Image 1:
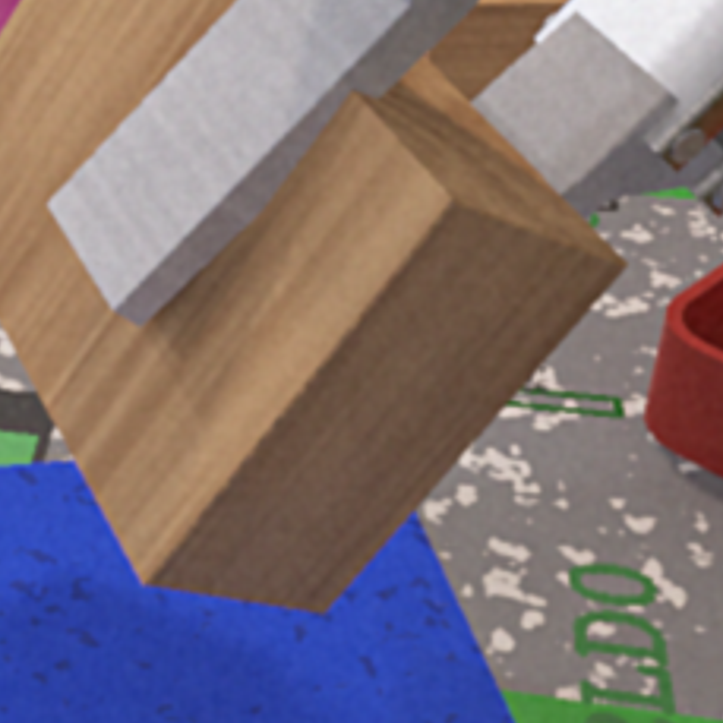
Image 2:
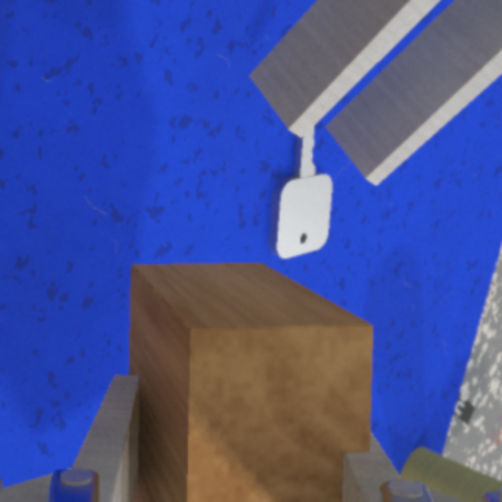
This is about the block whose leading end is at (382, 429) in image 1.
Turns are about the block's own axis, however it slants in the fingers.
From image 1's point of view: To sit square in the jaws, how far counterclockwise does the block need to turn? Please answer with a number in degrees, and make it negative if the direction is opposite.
-14
